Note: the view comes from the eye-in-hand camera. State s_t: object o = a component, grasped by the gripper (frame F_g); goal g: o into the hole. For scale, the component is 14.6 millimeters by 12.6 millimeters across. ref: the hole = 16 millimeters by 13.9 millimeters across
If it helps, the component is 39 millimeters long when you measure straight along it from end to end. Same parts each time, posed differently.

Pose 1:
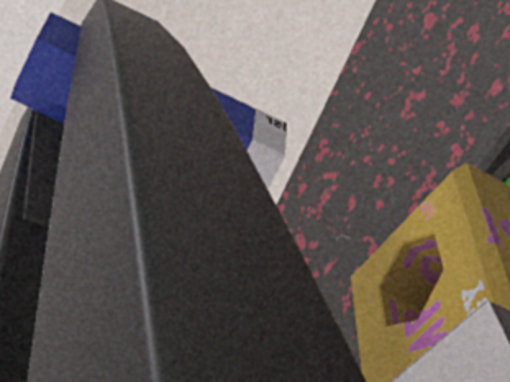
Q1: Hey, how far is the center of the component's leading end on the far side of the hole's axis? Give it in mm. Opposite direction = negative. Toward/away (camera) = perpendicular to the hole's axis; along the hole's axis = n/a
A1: -2.0

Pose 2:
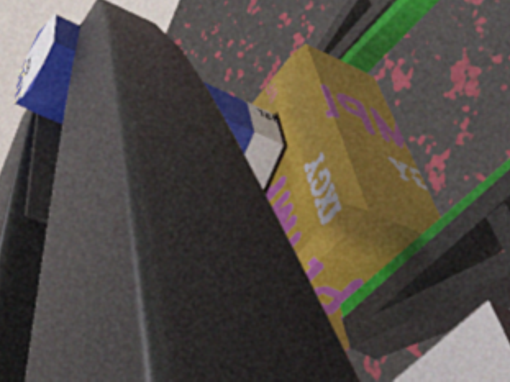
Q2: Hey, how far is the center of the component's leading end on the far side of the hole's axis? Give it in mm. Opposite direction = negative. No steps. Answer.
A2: +0.3

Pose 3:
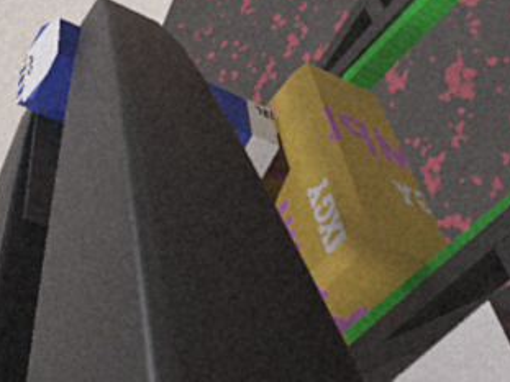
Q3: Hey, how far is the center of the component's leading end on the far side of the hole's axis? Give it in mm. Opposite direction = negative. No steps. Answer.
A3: +4.5
